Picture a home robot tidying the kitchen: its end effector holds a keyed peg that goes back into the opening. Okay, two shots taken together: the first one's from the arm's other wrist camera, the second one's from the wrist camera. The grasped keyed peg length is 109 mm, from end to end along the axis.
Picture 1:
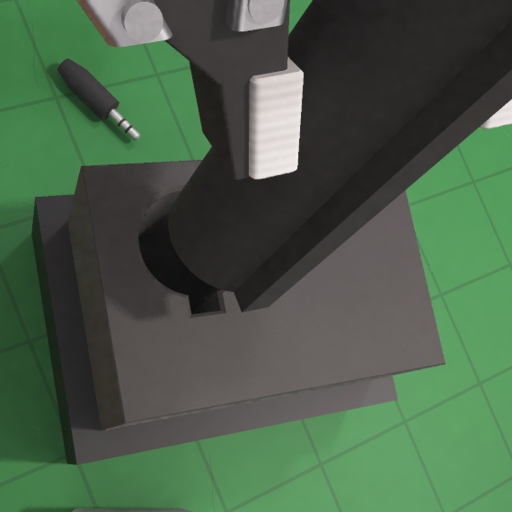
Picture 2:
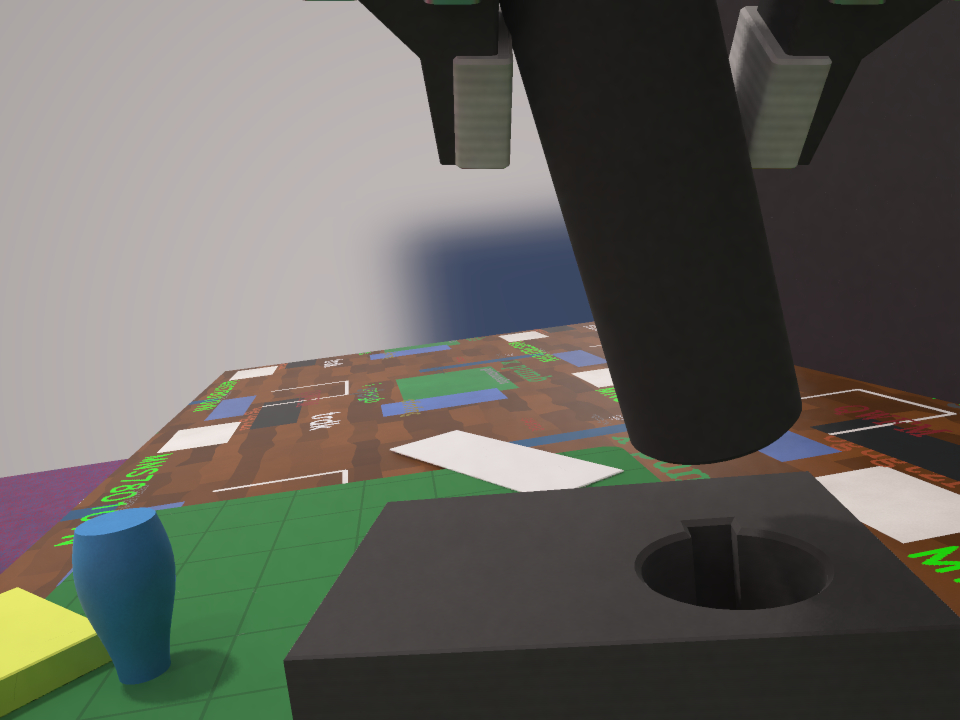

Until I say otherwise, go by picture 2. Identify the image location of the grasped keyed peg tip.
[713, 423]

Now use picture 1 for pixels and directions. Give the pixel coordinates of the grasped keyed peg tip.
[223, 239]

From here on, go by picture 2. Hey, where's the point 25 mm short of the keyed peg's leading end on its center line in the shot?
[676, 280]

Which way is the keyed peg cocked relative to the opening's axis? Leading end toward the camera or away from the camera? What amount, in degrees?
13.1 degrees away

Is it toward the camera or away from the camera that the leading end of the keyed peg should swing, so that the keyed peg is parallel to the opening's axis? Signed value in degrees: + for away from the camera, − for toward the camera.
-13.1

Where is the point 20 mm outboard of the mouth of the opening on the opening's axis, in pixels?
[722, 441]

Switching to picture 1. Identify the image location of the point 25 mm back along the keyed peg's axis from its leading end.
[279, 175]

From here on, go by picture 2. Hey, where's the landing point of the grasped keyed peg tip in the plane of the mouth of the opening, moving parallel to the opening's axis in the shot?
[722, 547]

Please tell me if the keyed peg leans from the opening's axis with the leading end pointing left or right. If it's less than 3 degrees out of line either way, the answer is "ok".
Right

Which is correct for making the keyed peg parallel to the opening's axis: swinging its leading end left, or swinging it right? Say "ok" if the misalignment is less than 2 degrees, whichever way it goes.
Left

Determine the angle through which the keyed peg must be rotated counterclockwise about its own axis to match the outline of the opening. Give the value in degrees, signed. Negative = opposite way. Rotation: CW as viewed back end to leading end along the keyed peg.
-6.2

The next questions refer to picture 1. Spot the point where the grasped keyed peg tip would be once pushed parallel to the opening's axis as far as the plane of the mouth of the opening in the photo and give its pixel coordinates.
[198, 264]

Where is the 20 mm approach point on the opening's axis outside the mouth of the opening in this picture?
[216, 214]

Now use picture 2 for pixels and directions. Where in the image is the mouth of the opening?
[730, 563]

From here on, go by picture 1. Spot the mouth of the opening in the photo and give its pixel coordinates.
[194, 241]

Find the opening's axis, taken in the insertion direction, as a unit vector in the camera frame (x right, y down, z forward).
[-0.32, 0.18, 0.93]

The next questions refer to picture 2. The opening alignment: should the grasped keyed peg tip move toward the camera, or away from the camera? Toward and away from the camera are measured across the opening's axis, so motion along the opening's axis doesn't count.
Toward

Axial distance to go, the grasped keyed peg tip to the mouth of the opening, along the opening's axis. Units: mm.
21.3 mm

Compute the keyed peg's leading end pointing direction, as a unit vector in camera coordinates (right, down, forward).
[0.32, 0.90, 0.31]

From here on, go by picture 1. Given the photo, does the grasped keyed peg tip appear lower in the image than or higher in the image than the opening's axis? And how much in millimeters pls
6.0 mm lower
